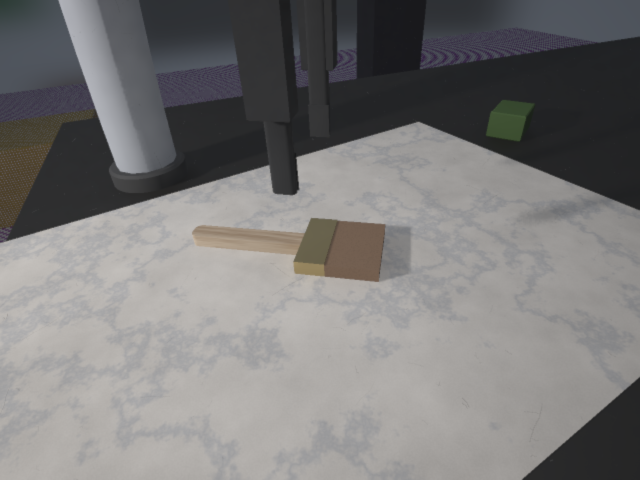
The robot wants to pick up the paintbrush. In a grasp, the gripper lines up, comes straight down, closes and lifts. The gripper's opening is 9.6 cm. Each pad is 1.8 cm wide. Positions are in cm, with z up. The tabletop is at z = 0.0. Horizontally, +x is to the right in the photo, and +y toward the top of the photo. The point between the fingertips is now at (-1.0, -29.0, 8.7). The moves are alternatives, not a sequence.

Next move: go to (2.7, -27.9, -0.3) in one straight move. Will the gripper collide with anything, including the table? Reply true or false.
true

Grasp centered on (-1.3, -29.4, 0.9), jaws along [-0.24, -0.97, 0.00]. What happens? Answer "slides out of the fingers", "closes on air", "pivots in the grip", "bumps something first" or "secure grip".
secure grip

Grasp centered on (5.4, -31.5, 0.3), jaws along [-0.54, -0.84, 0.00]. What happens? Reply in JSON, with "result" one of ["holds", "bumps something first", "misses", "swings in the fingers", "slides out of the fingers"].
{"result": "slides out of the fingers"}

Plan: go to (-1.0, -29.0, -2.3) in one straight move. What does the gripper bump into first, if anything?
The table

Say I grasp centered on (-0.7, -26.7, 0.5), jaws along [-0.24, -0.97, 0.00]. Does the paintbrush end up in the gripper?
No.

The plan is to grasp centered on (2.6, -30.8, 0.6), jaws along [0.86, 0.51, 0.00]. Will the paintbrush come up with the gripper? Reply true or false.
false

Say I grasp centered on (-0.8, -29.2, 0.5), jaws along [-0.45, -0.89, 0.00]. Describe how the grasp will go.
It's held firmly, and lifts cleanly.

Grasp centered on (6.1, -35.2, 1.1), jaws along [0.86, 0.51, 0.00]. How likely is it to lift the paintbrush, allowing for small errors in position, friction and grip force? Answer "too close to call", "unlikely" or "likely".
unlikely

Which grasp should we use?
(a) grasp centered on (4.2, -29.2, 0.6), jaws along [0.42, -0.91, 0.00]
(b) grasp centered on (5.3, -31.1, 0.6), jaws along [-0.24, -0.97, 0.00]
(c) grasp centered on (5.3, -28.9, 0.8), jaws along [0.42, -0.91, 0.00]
(b)

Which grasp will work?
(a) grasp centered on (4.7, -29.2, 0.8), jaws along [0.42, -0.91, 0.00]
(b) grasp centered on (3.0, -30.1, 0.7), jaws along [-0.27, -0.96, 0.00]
(b)

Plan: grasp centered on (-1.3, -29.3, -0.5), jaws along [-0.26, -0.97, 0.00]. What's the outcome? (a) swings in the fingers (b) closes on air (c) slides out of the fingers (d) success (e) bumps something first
e
